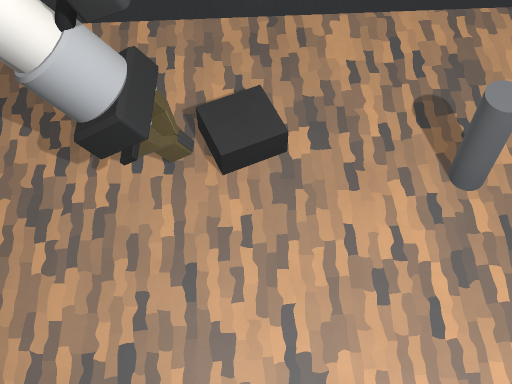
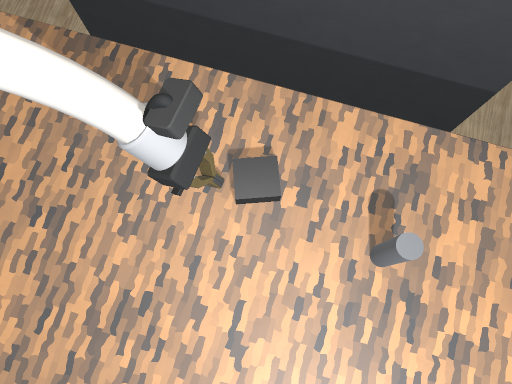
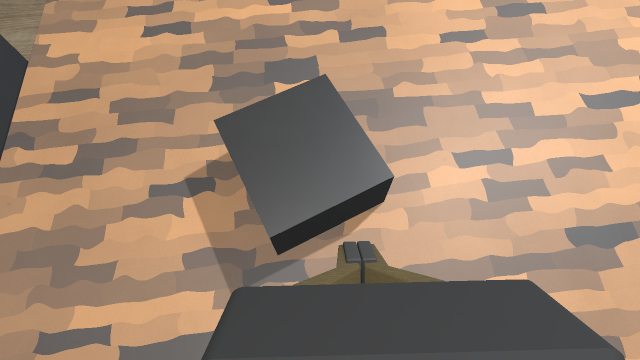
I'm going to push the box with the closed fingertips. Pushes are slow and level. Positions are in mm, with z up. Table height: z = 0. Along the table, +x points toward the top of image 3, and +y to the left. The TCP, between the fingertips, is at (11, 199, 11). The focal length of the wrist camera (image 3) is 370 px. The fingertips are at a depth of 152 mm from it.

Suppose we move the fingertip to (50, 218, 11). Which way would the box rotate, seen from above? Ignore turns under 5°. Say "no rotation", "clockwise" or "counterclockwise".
no rotation

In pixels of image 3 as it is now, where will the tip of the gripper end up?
(311, 184)

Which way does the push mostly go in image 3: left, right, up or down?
up

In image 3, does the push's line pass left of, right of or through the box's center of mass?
Through it

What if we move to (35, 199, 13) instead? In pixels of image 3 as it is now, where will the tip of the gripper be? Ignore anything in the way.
(354, 213)
